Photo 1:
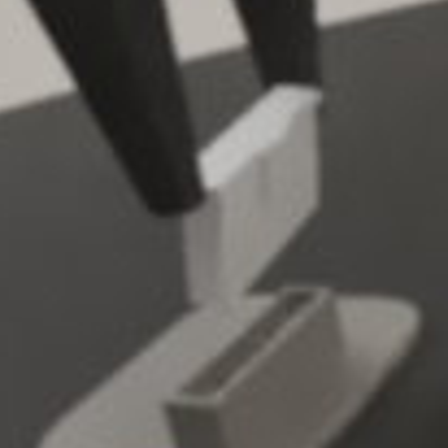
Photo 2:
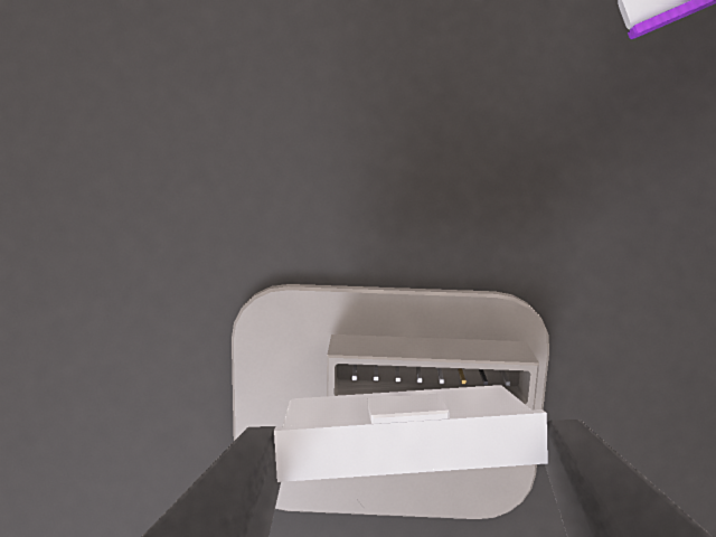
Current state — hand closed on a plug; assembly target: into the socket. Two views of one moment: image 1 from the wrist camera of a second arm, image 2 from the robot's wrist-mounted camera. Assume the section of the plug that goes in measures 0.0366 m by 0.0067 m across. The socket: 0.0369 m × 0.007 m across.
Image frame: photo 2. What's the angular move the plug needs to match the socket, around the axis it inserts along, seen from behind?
5 degrees clockwise
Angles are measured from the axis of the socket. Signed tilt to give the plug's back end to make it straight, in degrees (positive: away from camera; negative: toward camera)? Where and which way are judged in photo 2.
+12°
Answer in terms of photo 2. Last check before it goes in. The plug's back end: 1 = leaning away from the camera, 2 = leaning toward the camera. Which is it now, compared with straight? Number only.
2
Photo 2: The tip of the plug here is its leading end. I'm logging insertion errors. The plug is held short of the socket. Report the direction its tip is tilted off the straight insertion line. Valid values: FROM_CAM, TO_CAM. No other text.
FROM_CAM
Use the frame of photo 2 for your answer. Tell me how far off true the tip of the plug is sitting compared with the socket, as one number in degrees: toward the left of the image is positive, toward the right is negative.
5°
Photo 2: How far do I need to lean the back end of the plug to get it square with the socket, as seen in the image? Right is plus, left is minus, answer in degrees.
-5°
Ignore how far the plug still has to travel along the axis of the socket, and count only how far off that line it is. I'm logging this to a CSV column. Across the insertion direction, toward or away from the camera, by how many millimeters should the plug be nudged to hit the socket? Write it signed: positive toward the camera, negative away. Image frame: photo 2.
-1.6
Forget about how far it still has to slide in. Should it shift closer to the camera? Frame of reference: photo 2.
No
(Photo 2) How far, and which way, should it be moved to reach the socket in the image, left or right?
6.6 mm right
